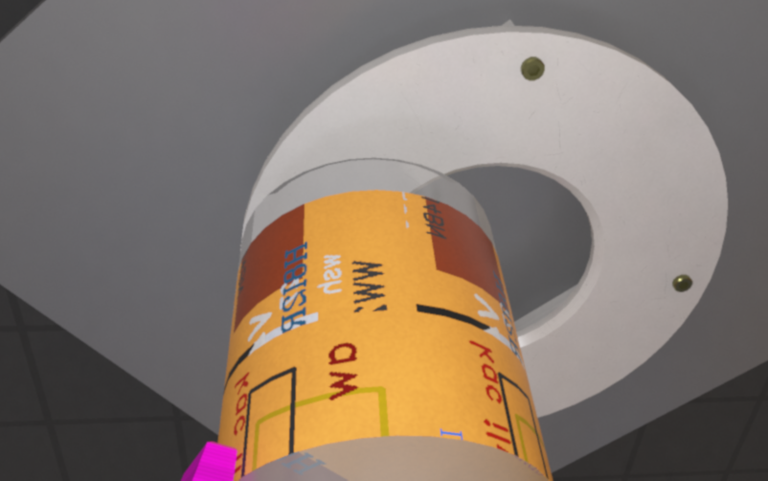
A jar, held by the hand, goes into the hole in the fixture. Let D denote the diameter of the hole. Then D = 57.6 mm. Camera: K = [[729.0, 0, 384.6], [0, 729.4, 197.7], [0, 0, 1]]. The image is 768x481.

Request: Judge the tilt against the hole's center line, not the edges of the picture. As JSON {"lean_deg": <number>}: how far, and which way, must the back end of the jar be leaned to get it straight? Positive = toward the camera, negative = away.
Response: {"lean_deg": 9}
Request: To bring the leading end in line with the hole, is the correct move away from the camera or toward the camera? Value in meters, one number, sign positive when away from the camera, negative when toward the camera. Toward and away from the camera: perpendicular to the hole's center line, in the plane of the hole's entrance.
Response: +0.0224
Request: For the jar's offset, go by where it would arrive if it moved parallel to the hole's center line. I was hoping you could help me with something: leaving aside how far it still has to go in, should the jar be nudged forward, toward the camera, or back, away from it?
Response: back
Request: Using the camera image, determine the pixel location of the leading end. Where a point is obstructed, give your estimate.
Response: [367, 248]
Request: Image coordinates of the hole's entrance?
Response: [484, 268]
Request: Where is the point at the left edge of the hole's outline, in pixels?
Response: [374, 292]
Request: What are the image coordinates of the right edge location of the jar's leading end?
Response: [480, 228]
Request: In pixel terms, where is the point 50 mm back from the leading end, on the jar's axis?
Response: [380, 455]
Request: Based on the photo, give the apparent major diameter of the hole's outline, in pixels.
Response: 228 px
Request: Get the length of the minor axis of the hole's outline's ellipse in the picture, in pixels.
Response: 176 px
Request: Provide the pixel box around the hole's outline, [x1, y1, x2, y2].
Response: [371, 170, 596, 351]
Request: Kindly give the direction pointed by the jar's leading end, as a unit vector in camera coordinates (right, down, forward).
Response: [-0.06, -0.67, 0.74]
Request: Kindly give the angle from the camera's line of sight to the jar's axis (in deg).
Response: 46 deg
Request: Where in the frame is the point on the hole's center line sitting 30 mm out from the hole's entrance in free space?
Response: [511, 353]
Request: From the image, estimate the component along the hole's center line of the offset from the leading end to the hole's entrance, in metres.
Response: 0.0116 m
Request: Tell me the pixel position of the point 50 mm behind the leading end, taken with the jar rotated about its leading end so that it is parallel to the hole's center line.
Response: [386, 426]
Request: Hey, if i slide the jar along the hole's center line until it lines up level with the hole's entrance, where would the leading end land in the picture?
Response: [364, 220]
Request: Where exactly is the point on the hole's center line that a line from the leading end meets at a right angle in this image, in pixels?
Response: [494, 298]
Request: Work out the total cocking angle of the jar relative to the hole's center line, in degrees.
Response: 10 deg
